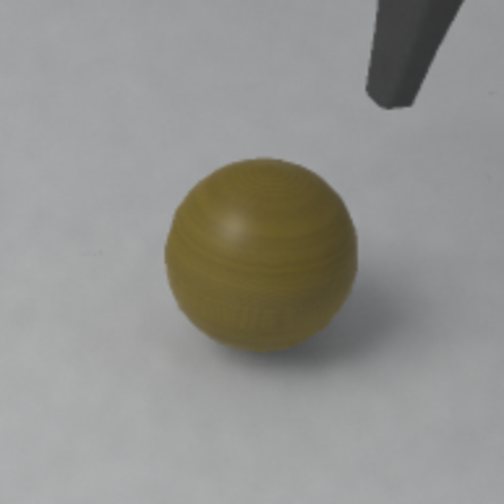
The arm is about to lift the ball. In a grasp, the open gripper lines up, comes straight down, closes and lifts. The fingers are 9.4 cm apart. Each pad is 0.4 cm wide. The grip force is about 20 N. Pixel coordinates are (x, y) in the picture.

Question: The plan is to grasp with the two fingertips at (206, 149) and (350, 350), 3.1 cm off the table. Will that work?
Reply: Yes.
